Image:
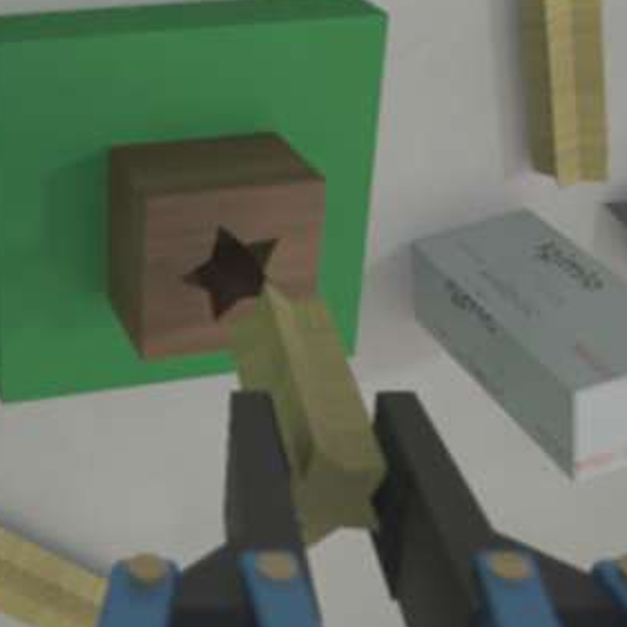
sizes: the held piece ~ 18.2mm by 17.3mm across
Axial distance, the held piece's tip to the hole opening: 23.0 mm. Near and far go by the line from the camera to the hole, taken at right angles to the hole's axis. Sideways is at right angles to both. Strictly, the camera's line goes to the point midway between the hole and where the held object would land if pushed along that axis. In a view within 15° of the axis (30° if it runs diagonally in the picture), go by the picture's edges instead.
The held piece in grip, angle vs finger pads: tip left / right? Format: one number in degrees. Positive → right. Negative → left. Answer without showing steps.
0

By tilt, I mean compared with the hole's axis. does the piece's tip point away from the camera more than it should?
yes

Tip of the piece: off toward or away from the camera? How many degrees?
Away, 9°

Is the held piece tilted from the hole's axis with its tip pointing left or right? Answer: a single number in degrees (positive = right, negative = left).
10

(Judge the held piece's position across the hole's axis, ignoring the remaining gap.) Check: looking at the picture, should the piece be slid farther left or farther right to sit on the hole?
Farther left

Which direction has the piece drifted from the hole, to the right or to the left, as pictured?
It has drifted to the right.
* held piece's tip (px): (278, 325)
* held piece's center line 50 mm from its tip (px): (331, 498)
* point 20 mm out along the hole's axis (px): (271, 322)
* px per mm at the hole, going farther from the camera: 4.2
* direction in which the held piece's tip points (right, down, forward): [0.00, -0.39, 0.92]
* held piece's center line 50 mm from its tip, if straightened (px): (409, 496)
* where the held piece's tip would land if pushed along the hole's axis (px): (234, 267)
